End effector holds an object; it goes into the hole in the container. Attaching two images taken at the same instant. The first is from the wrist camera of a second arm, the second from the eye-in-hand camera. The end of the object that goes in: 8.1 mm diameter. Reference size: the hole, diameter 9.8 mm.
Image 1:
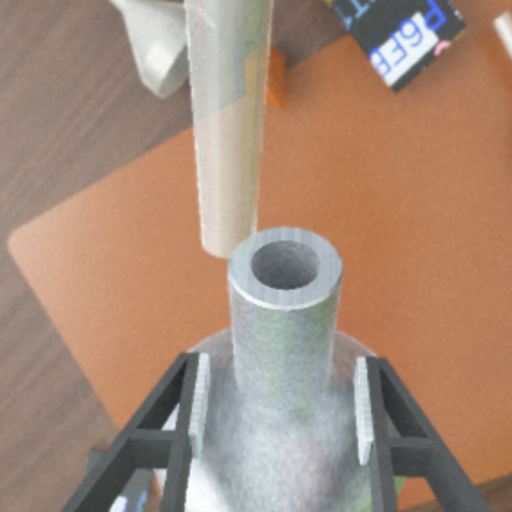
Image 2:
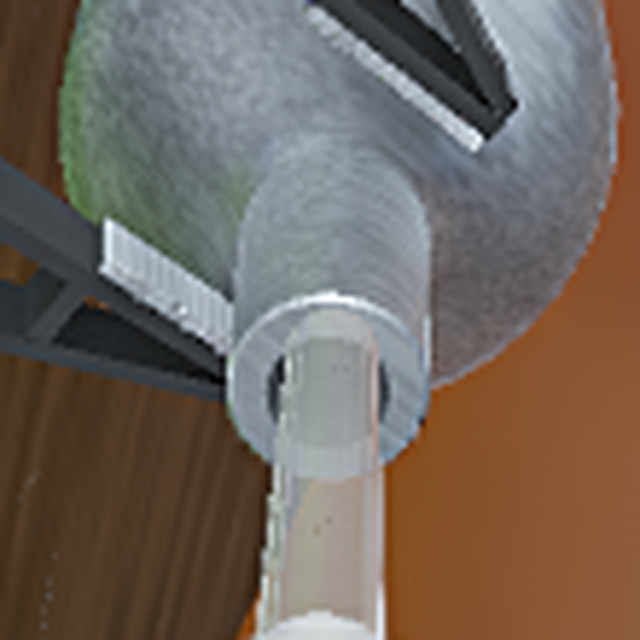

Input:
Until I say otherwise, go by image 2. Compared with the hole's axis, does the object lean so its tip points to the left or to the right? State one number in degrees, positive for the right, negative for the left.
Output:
0.2

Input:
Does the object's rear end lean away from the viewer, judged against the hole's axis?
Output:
yes

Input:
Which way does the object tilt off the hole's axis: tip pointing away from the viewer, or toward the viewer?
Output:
toward

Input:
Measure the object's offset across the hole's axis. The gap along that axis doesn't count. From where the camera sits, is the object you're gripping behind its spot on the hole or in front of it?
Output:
In front

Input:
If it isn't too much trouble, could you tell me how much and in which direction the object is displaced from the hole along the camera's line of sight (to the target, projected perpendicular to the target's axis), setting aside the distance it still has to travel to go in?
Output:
9.0 mm toward the camera
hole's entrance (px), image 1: (285, 264)
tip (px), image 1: (228, 240)
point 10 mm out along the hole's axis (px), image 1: (287, 205)
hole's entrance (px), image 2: (327, 394)
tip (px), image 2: (332, 348)
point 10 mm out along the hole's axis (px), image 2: (325, 464)
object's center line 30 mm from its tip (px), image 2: (320, 621)
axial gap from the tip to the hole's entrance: 9.1 mm
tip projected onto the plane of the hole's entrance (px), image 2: (334, 286)
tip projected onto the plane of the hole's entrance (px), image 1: (232, 292)

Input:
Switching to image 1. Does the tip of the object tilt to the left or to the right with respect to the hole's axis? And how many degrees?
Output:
left, 3.1 degrees
